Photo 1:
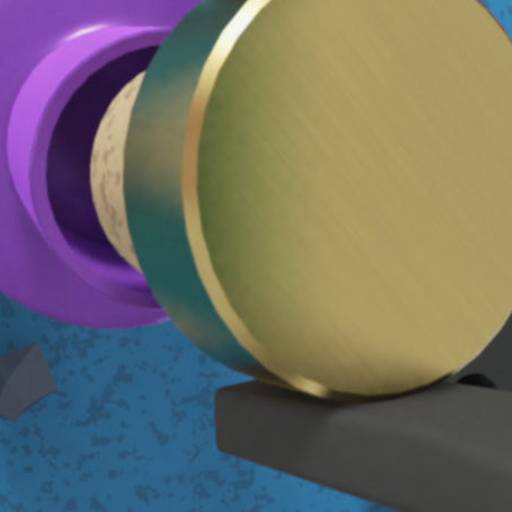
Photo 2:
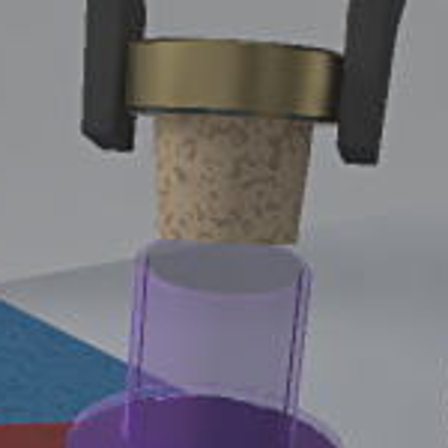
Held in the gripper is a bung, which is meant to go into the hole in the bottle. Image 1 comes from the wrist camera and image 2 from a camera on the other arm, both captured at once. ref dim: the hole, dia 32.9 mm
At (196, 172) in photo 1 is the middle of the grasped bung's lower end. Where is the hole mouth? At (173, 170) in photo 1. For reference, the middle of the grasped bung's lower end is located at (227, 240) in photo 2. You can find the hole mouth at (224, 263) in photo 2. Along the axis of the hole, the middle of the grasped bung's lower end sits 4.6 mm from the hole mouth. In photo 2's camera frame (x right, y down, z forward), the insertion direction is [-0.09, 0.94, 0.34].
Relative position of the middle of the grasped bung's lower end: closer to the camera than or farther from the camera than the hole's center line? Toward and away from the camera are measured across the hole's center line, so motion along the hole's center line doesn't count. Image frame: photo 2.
farther
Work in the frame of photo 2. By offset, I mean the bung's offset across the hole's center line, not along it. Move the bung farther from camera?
No
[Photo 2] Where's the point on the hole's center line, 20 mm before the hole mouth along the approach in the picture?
(232, 172)
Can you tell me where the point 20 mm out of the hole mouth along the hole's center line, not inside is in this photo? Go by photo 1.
(207, 190)
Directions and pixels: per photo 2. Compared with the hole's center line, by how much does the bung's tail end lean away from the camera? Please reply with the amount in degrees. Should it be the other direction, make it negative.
+17.6
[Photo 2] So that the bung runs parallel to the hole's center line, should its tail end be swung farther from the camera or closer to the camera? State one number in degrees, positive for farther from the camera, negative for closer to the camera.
-17.6
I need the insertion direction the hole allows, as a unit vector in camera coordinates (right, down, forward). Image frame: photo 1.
[-0.24, -0.07, 0.97]
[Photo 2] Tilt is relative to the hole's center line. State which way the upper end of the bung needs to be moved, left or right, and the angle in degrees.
Right, 1.9 degrees
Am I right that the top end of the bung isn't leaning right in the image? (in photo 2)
Yes
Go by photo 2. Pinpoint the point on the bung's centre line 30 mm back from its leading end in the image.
(235, 96)
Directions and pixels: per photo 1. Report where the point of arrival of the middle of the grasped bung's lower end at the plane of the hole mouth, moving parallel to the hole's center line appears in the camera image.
(188, 168)
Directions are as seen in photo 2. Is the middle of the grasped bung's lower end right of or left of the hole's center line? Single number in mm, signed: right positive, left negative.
+0.2
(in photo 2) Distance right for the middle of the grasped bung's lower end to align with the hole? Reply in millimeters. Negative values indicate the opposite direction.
-0.2
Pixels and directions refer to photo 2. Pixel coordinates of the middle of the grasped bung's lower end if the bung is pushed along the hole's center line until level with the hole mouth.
(225, 260)
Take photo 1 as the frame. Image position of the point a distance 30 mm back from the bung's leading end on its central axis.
(331, 174)
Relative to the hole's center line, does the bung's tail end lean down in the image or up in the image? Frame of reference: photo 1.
up
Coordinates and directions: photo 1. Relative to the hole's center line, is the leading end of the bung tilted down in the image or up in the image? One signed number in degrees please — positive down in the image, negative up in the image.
+5.3
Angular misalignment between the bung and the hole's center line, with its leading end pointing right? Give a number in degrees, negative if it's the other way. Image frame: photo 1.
-16.8
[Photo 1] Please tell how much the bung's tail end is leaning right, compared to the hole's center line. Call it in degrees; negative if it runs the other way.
+16.8
